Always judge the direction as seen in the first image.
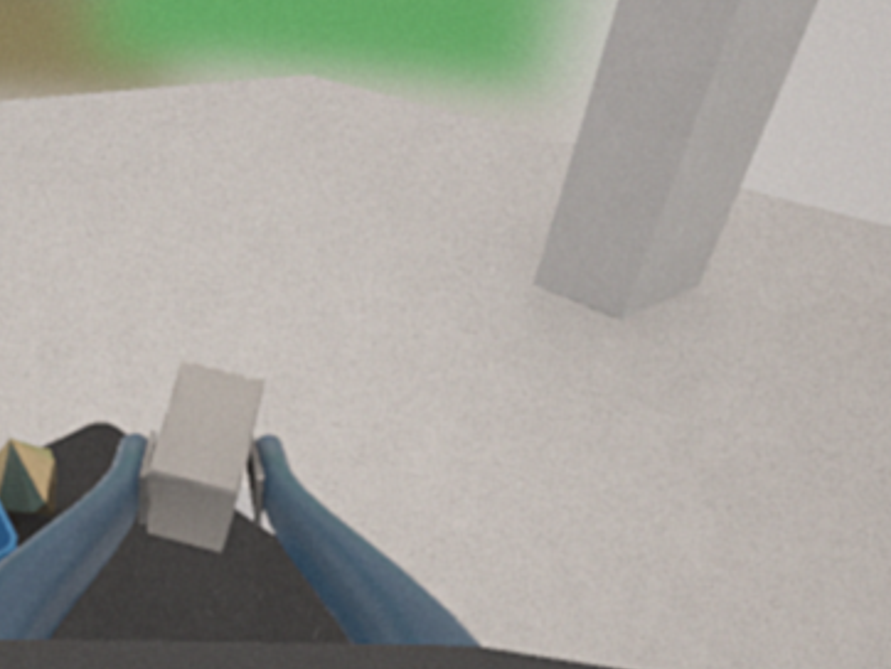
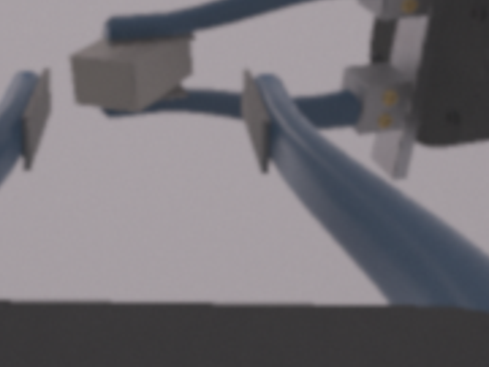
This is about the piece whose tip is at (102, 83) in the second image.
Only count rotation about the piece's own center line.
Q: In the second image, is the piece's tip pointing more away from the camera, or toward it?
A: toward
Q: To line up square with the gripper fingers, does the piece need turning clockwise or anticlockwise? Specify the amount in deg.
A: anticlockwise, 13.6°
